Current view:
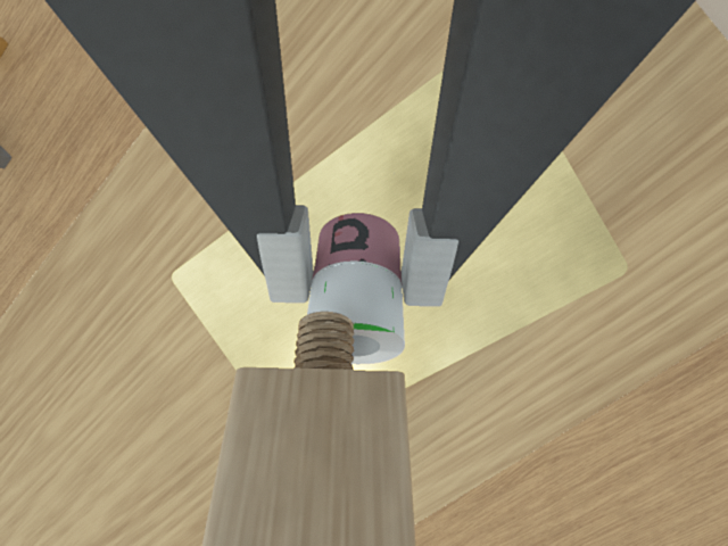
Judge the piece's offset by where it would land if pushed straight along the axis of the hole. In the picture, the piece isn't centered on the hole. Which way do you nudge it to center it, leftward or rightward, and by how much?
Rightward, 5.5 mm

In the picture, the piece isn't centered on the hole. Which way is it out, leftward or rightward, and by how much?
Leftward, 5.5 mm

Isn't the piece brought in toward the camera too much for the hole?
Yes

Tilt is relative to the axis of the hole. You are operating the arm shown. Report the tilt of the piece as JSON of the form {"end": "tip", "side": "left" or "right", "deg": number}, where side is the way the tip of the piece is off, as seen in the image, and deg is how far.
{"end": "tip", "side": "left", "deg": 2.4}
